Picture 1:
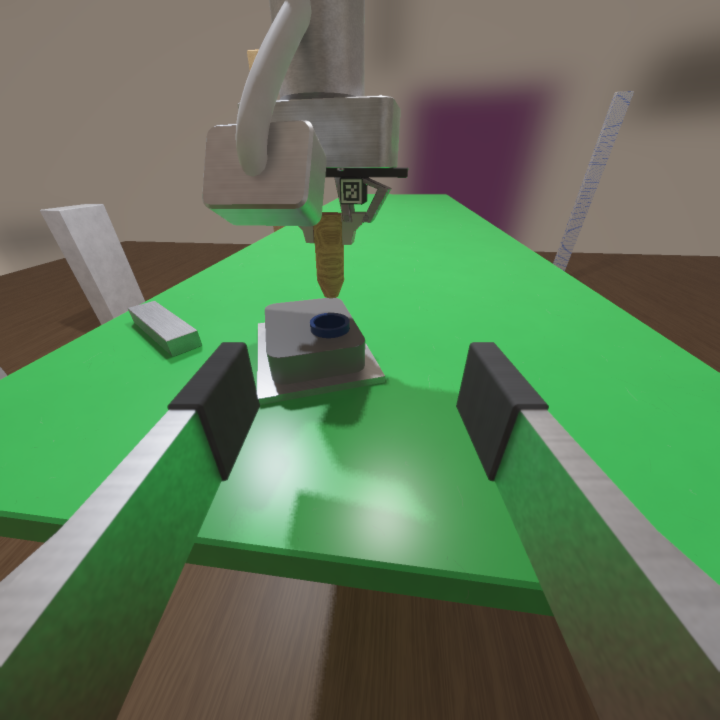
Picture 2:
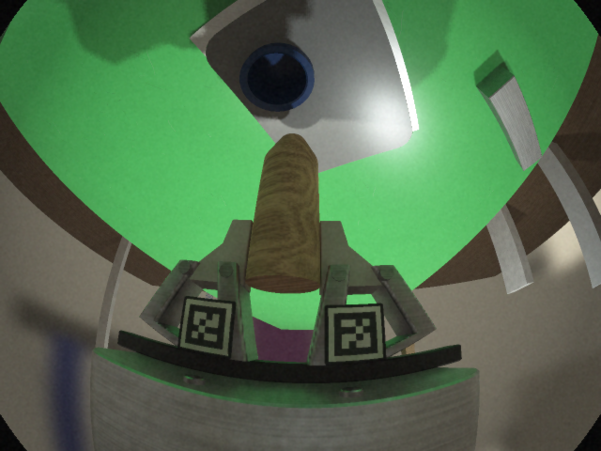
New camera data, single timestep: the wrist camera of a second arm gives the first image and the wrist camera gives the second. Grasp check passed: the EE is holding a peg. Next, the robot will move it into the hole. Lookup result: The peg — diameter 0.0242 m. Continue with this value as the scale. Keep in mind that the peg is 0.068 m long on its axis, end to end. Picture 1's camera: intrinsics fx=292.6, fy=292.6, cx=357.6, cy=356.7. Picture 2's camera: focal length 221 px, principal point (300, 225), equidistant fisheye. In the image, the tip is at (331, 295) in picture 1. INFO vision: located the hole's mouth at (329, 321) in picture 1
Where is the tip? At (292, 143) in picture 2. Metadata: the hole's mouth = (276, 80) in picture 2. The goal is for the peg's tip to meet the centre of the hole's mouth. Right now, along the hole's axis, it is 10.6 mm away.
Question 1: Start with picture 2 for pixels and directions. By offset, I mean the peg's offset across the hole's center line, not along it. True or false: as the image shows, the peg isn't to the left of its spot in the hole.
True
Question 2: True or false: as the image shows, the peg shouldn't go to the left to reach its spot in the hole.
False
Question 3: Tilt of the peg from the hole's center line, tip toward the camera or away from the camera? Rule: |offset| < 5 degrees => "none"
none
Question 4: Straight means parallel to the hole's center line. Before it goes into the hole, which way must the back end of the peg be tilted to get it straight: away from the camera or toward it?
The back end must be tilted 2° toward the camera.
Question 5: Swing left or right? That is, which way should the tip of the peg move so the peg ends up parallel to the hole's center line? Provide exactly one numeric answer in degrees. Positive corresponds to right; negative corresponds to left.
0
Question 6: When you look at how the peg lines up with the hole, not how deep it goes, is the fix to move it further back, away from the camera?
No
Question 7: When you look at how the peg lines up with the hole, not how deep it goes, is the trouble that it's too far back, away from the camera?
Yes
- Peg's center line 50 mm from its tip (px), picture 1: (329, 237)
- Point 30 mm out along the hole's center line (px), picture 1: (327, 286)
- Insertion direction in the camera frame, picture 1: [0.00, 0.84, 0.55]
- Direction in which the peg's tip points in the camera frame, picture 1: [-0.01, 0.85, 0.53]
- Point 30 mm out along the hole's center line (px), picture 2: (266, 111)
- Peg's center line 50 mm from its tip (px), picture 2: (285, 236)
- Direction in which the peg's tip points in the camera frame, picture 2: [0.03, -0.87, 0.49]
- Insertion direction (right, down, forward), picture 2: [0.02, -0.85, 0.52]
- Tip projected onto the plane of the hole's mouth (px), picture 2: (293, 131)
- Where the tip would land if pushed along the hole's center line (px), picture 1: (331, 306)
